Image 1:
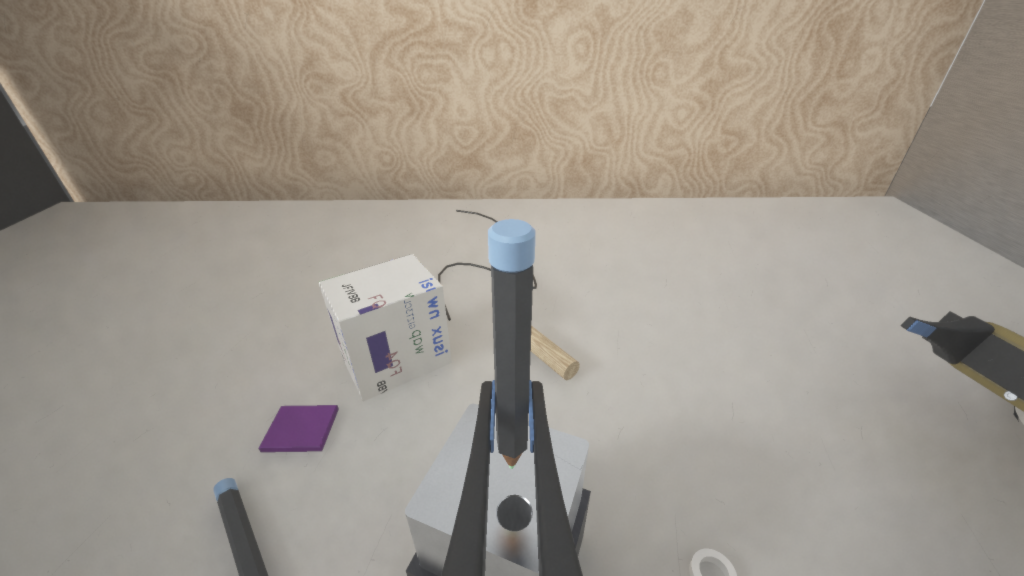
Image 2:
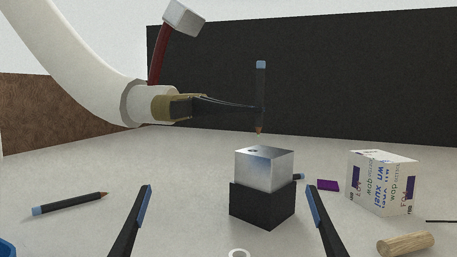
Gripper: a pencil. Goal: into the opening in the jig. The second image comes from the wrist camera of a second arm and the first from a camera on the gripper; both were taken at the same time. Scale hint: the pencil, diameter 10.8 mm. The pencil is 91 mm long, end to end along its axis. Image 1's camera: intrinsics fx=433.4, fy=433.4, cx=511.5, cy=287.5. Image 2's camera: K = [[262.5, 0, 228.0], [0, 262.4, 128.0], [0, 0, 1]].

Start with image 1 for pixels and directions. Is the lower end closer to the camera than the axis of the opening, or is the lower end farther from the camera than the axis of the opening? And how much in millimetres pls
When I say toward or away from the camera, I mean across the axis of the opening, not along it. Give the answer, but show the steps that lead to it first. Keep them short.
Image 1: lower end at [511, 467], opening at [514, 512]
Image 2: lower end at [258, 136], opening at [252, 150]
Let g be the gap along the axis, d the offset away from image 1's camera, and s the offset to the right in image 1
s ≈ -0.7 mm
In image 1 it looks 13.7 mm out along the axis: 0.47 g + 0.88 d = 13.7
In image 2 it looks 17.1 mm out along the axis: 0.97 g - 0.05 d - 0.23 s = 17.1
Solving: g = 17.8 mm, d = 6.1 mm
Final answer: Farther, 6.1 mm
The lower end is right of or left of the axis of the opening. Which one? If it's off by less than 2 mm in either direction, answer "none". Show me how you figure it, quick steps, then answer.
Lower end at [511, 467], opening at [514, 512]
Gap along the axis ≈ 17.7 mm
Pushed straight in, it lands at [512, 496]
Its miss has a component of 2.0 px left
Scale that way ≈ 2.77 px/mm
Offset = 2.0 / 2.77 = 0.7 mm
Final answer: none
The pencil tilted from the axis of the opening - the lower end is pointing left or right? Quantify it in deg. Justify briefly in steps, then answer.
Lower end at [511, 467]
50 mm back along its center line: [511, 361]
If it were straight, that would be at [510, 361]
The difference has a component of 1.5 px right
At about 3.6 px/mm, that's 1.5 / 3.6 = 0.4 mm
Its rear end leans asin(0.4 / 50) = 0° that way
Final answer: 0°
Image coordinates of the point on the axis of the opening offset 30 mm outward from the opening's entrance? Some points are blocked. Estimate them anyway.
[513, 462]
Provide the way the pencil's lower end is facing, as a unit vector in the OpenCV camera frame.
[0.00, 0.82, 0.57]
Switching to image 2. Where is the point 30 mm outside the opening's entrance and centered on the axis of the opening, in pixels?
[253, 126]
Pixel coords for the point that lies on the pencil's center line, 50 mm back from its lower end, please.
[259, 96]
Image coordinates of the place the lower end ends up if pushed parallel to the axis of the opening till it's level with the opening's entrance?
[257, 150]
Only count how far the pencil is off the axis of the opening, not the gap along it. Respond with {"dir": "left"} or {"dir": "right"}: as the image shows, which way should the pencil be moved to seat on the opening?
{"dir": "left"}
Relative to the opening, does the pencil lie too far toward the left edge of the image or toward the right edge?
It lies too far toward the right edge.
